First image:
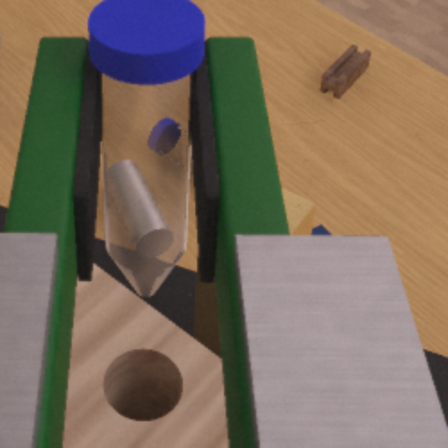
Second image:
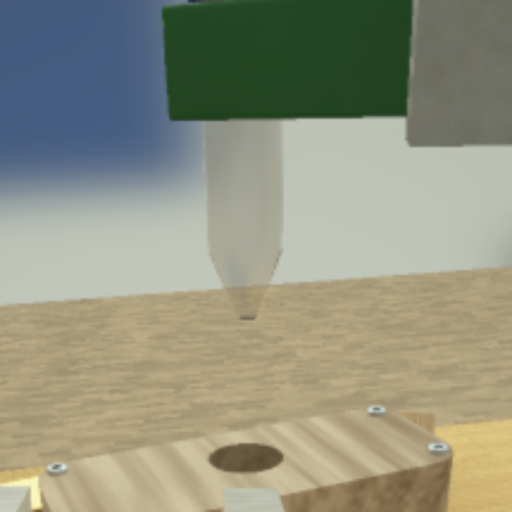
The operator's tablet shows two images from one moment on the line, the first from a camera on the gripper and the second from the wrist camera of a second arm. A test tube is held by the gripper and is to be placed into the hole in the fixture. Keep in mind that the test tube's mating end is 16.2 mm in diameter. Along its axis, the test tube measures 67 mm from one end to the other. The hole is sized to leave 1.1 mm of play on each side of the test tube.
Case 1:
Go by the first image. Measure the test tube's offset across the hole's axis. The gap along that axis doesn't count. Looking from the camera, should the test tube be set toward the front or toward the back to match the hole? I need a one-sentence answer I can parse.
It should be set toward the back.
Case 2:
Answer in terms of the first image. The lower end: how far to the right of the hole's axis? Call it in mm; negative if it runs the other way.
1
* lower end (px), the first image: [145, 288]
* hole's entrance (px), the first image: [143, 383]
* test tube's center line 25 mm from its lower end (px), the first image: [146, 202]
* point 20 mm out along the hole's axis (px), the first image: [143, 328]
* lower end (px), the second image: [247, 318]
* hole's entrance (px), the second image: [245, 457]
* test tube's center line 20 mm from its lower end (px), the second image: [244, 224]
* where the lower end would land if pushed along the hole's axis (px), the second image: [250, 457]
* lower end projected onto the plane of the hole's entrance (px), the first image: [145, 387]
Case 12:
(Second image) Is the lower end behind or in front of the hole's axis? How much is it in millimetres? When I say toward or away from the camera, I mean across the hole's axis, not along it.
0 mm
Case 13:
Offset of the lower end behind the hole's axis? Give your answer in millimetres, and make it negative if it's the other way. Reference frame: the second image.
0
